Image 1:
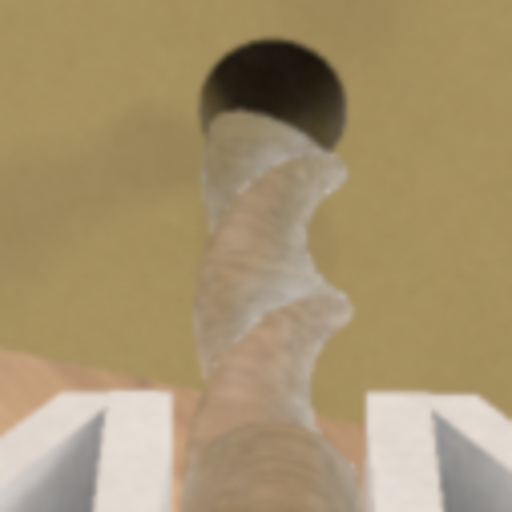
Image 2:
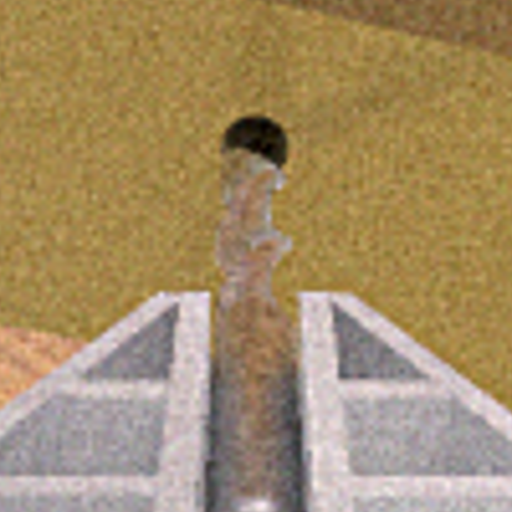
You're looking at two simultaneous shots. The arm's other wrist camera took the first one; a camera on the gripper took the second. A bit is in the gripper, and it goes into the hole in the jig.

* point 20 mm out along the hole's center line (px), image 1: (272, 255)
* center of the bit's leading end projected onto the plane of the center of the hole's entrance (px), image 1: (275, 109)
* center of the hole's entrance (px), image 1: (272, 109)
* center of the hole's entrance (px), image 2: (255, 147)
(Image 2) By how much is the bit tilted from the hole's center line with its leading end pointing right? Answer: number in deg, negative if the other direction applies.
0
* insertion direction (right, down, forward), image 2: [-0.01, -0.44, 0.90]
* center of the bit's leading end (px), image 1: (275, 153)
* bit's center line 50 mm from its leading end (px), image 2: (254, 395)
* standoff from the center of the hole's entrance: 6.5 mm
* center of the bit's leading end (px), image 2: (253, 168)
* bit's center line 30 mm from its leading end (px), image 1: (271, 400)
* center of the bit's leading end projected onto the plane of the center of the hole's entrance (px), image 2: (253, 147)
